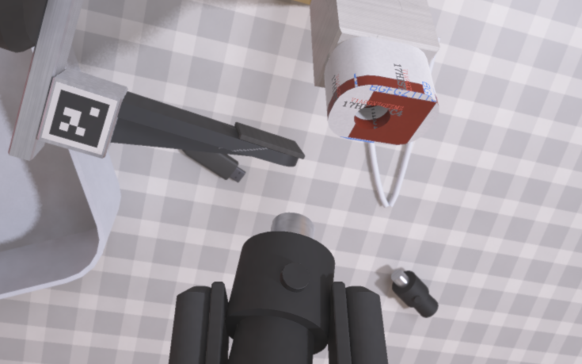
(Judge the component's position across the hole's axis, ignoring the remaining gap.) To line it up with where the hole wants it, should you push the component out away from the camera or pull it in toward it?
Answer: Push out
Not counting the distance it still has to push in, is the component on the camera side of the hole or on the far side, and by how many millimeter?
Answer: On the camera side, 18.4 mm.
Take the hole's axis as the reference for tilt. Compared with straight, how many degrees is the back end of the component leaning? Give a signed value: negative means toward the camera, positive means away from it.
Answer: -8°
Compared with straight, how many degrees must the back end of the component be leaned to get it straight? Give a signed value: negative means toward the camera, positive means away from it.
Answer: +8°
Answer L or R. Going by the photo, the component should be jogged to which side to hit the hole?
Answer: R
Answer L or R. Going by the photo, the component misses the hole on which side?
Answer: L
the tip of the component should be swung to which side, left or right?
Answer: left
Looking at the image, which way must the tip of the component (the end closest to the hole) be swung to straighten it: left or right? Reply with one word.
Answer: left
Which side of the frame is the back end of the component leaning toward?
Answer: Left
